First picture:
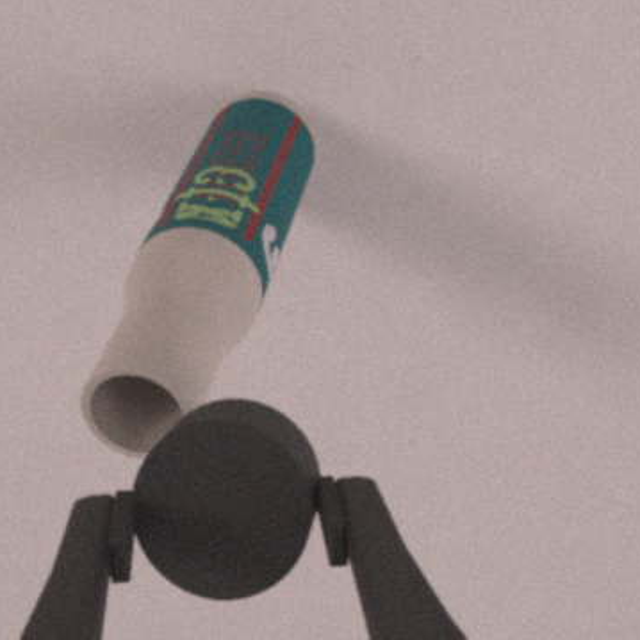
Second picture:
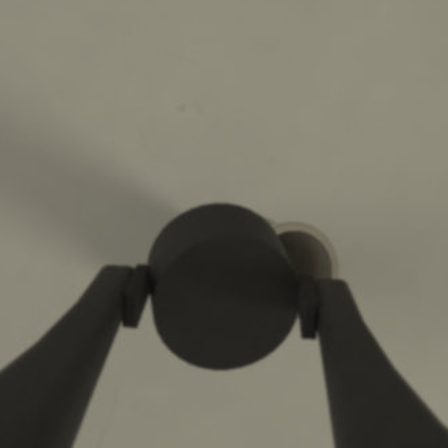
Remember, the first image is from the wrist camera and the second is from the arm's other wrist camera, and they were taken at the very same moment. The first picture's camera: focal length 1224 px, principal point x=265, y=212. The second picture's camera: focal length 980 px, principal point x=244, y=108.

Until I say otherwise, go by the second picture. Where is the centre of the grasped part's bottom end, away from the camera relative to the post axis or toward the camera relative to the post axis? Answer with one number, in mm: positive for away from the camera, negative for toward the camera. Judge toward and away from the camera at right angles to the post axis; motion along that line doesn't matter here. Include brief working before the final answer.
The second picture: leading end at x=215, y=266, post at x=295, y=270
The first picture: leading end at x=237, y=481, post at x=136, y=414
Let g be the gap along the axis, d the offset away from the second picture's camera, and s the offset downward in the second picture
s ≈ -0.1 mm
In the second picture it looks -12.7 mm out along the axis: 0.32 g + 0.95 d = -12.7
In the first picture it looks 2.4 mm out along the axis: 0.67 g + 0.32 d - 0.67 s = 2.4
Solving: g = 11.8 mm, d = -17.3 mm
Final answer: -17.3
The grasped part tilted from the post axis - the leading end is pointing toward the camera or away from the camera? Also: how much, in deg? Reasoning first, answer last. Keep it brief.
Leading end at x=215, y=266
10 mm back along its center line: x=224, y=295
If it were straight, that would be at x=231, y=266
The difference has a component of 4.4 px toward the camera
At about 6.42 px/mm, that's 4.4 / 6.42 = 0.7 mm
Its rear end leans asin(0.7 / 10) = 4° that way, so its leading end points away from the camera
Final answer: Away, 4°
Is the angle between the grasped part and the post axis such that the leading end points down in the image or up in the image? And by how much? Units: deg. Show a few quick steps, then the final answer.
Leading end at x=215, y=266
10 mm back along its center line: x=224, y=295
If it were straight, that would be at x=231, y=266
The difference has a component of 29.2 px down in the image
At about 6.74 px/mm, that's 29.2 / 6.74 = 4.3 mm
Its rear end leans asin(4.3 / 10) = 25° that way, so its leading end points up in the image
Final answer: Up, 25°
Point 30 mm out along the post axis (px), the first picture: x=65, y=568
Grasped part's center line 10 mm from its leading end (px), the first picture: x=224, y=503
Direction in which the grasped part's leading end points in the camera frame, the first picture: [0.14, -0.05, 0.99]
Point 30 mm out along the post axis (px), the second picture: x=359, y=272
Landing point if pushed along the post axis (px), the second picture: x=199, y=265
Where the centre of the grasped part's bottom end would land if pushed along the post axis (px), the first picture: x=255, y=425
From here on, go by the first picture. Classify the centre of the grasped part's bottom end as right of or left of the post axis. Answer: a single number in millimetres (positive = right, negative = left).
16.1
